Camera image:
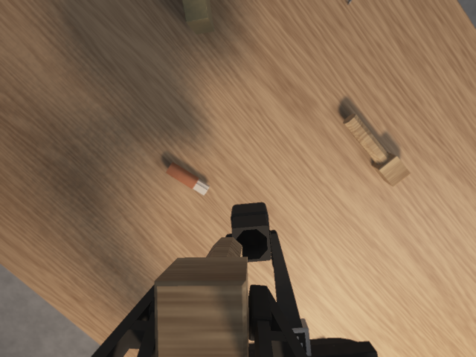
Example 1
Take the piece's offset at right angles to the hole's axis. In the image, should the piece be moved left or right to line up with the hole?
Right
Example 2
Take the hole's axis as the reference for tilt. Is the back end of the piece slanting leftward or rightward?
It slants leftward.
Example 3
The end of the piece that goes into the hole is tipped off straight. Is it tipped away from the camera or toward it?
away
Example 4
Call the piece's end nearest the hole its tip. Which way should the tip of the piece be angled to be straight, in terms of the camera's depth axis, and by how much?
Toward the camera, 10.9°
